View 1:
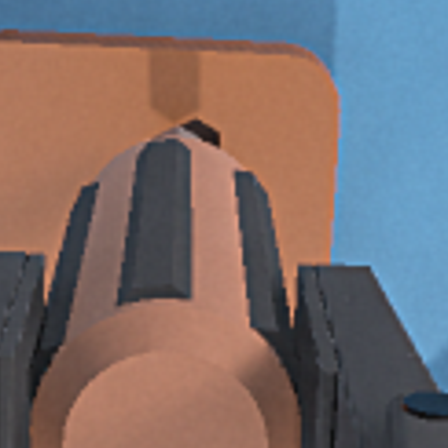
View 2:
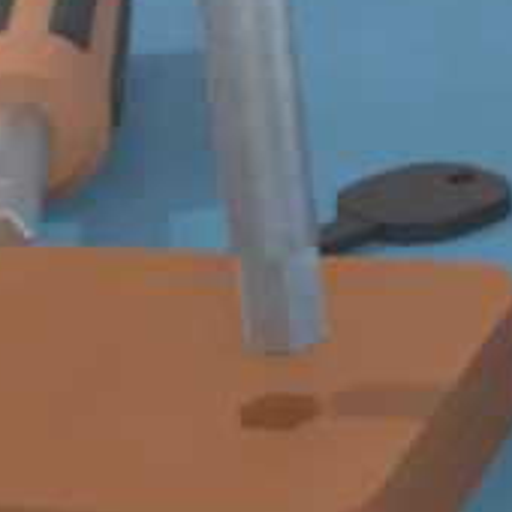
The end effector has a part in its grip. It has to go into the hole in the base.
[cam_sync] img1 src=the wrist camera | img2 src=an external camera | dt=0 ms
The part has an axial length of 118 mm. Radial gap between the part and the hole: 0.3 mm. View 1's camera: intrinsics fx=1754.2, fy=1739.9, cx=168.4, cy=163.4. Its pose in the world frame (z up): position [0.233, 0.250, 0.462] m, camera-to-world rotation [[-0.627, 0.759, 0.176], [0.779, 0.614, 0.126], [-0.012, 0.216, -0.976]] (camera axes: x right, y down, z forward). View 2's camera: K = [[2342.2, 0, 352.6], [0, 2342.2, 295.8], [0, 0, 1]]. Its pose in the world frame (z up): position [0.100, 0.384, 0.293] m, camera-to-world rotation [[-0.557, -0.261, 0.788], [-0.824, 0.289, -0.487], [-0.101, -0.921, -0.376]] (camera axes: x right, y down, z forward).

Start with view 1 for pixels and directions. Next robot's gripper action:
Shift the part 2.7 mm right. Then slide it straight in.
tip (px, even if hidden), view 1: (176, 151)
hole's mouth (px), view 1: (194, 146)
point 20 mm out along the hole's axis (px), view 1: (194, 175)
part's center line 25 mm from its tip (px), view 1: (175, 190)
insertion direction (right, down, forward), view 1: [0.01, -0.22, 0.98]
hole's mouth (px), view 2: (280, 411)
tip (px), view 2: (286, 341)
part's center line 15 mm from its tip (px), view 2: (268, 192)
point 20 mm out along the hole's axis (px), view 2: (255, 213)
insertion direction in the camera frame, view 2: [0.10, 0.92, 0.38]
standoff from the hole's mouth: 6.1 mm
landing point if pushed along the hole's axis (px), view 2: (293, 399)
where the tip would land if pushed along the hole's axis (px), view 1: (176, 143)
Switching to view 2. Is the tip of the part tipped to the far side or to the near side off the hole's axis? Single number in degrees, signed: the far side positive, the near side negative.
0
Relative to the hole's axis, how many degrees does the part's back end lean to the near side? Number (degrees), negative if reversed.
0
